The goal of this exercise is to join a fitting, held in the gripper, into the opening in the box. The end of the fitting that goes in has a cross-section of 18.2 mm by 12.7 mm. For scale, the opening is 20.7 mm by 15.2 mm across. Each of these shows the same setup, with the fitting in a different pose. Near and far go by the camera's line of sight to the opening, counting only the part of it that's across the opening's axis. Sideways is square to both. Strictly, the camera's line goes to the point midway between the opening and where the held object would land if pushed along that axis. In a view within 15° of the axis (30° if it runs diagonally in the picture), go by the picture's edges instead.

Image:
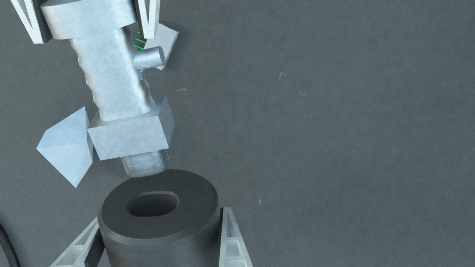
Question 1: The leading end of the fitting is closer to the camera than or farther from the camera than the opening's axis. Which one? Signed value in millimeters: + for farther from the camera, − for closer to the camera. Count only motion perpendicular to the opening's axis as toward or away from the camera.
2.2
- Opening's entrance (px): x=152, y=203
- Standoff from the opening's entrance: 16.4 mm

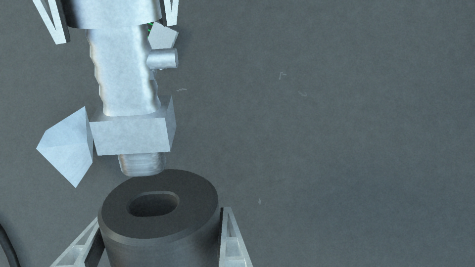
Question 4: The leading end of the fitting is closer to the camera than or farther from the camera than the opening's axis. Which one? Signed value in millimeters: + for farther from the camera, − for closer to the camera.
-0.5
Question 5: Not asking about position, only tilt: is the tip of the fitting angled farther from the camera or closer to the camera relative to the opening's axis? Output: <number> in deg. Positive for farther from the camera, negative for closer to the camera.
0
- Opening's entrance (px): x=152, y=203
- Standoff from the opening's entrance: 18.6 mm

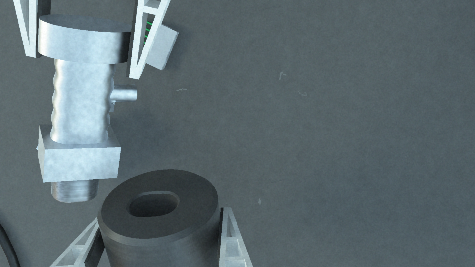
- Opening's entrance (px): x=152, y=203
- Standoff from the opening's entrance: 9.5 mm

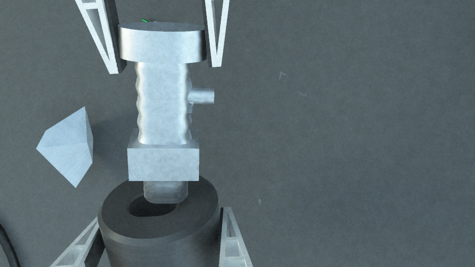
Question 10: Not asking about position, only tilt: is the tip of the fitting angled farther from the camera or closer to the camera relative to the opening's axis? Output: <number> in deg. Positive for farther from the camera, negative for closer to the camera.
-4
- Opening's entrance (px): x=152, y=203
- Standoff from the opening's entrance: 2.4 mm

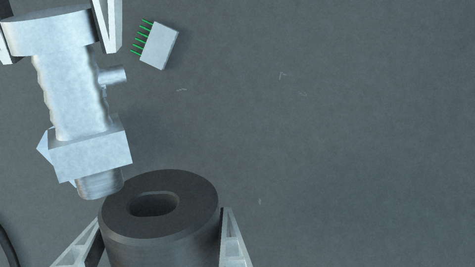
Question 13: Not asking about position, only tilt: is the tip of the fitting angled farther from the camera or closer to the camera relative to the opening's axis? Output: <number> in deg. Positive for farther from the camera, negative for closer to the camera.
-4
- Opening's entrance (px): x=152, y=203
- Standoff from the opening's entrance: 11.6 mm

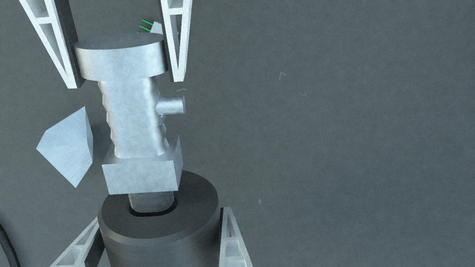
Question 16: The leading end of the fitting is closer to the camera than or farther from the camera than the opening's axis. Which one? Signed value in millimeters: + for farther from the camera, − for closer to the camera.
0.0
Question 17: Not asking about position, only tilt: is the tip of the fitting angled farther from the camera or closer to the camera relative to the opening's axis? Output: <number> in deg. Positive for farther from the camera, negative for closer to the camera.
0
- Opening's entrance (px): x=152, y=203
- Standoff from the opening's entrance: 0.2 mm

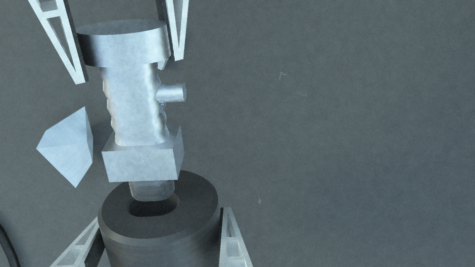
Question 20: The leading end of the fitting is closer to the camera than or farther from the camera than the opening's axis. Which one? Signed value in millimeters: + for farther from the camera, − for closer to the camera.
1.5
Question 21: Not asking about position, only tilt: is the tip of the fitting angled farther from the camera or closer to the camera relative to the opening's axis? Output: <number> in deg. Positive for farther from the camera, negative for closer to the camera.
0
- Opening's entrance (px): x=152, y=203
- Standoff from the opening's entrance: 4.5 mm

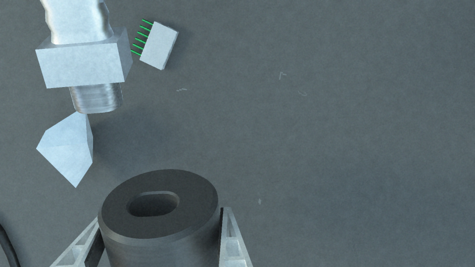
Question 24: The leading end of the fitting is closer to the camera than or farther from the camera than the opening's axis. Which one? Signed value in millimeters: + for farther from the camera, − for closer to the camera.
6.9
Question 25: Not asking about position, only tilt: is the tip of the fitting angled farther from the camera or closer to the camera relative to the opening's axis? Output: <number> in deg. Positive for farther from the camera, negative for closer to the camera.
0
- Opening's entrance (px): x=152, y=203
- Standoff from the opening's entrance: 45.2 mm
